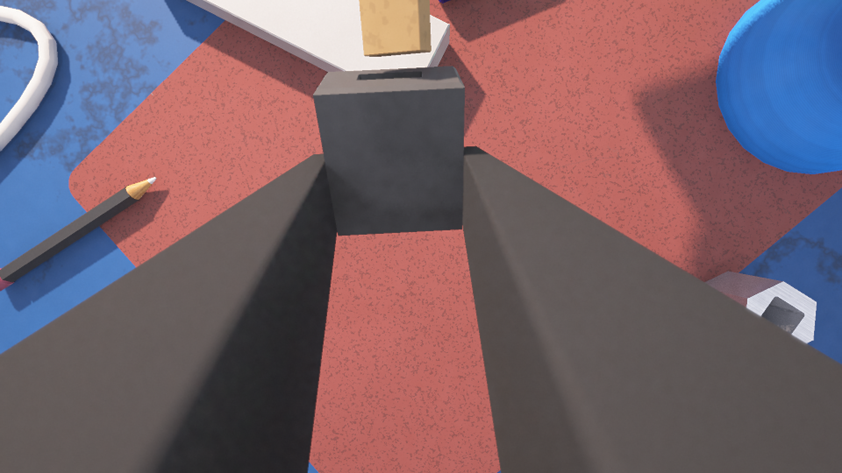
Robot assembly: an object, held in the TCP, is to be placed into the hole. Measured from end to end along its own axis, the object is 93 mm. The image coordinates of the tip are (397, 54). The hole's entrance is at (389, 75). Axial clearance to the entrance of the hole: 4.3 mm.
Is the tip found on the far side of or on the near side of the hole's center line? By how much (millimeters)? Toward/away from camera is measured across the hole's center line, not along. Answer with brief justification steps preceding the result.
Tip at (397, 54), hole at (389, 75)
Gap along the axis ≈ 4.3 mm
Pushed straight in, it lands at (398, 76)
Its miss has a component of 1.0 px to the near side
Scale that way ≈ 1.11 px/mm
Offset = 1.0 / 1.11 = 0.9 mm
Answer: 0.9 mm to the near side

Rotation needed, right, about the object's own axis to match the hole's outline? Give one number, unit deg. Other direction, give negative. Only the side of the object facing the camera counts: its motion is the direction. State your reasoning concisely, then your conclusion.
Across its tip, its midline runs from (370, 56) to (426, 51)
Matched to the hole, that would run from (364, 56) to (429, 52)
So it's rolled about 28° left
Answer: 28

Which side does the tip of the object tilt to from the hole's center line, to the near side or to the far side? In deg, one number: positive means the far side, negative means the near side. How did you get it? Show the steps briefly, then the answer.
If it were straight, the object would be seen about 80° from end-on
It's seen about 94° from end-on
Its rear end leans 94 - 80 = 14° to the far side, so its tip points to the near side
Answer: -14

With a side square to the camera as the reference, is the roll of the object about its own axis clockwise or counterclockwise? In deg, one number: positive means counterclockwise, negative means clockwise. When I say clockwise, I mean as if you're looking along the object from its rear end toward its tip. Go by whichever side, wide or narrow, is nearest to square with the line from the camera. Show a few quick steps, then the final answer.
Across its tip, its midline runs from (370, 56) to (426, 51)
Square to the camera, that would run from (364, 56) to (429, 52)
So it's rolled about 29° clockwise
Answer: -29

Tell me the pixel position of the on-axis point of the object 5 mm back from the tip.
(395, 27)

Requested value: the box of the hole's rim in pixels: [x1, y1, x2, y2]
[356, 71, 422, 80]

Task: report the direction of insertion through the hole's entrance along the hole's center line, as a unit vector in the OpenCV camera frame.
[0.04, 0.83, 0.56]

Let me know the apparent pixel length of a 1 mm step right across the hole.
4.7
